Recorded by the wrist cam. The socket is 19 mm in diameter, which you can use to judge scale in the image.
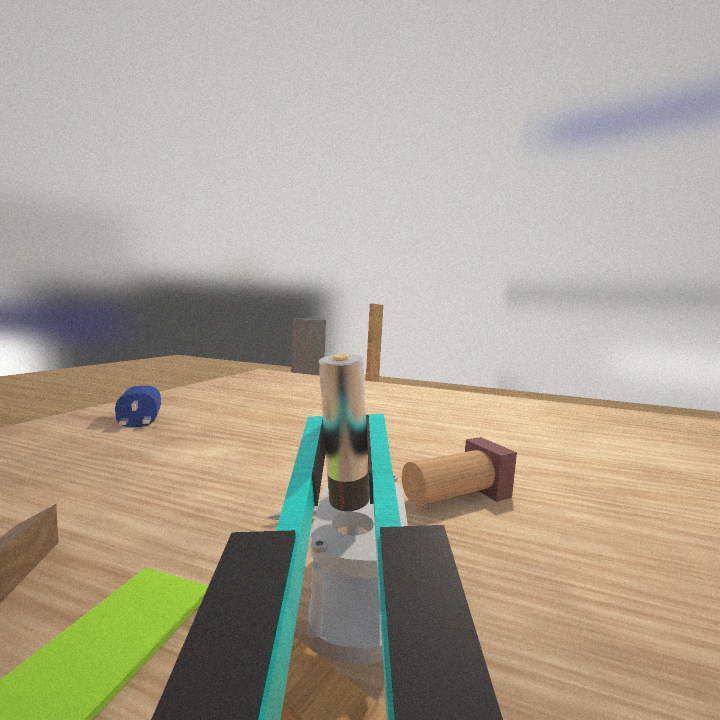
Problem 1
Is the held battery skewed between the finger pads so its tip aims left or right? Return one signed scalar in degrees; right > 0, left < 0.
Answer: 0
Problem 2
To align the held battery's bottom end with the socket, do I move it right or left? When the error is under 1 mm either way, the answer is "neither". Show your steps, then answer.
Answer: Tip at [349, 499], socket at [352, 522]
Gap along the axis ≈ 11.7 mm
Pushed straight in, it lands at [348, 523]
Its miss has a component of 4.6 px left
Scale that way ≈ 2.2 px/mm
Offset = 4.6 / 2.2 = 2.1 mm
Answer: right
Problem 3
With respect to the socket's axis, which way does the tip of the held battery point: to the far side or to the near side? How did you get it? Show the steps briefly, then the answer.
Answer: If it were straight, the held battery would be seen about 62° from end-on
It's seen about 55° from end-on
Its upper end leans 62 - 55 = 7° to the near side, so its tip points to the far side
Answer: far side
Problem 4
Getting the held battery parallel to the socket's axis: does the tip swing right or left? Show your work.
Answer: Tip at [349, 499]
50 mm back along its center line: [343, 393]
If it were straight, that would be at [354, 390]
The difference has a component of 11.3 px left
At about 2.36 px/mm, that's 11.3 / 2.36 = 4.8 mm
Its upper end leans asin(4.8 / 50) = 6° that way, so its tip points right
Answer: left
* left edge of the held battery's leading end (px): [329, 499]
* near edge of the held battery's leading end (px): [348, 512]
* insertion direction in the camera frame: [-0.05, 0.99, 0.13]
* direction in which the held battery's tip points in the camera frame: [0.05, 0.97, 0.24]
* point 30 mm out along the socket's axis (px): [356, 459]
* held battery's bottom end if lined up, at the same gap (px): [354, 498]
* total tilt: 9°
